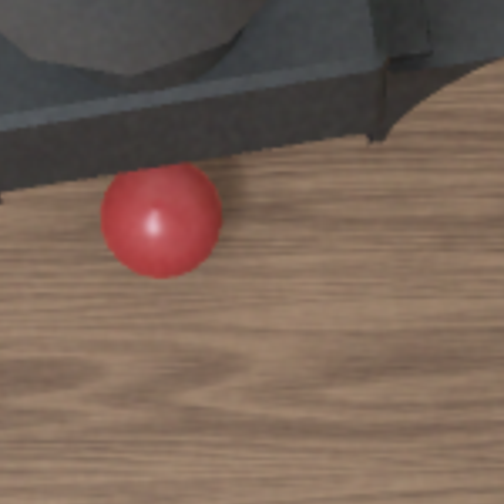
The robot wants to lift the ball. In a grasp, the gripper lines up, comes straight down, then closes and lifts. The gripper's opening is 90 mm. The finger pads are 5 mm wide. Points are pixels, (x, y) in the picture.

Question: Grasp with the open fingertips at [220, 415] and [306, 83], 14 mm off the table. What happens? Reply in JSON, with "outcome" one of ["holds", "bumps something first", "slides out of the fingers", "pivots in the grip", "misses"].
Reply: {"outcome": "misses"}
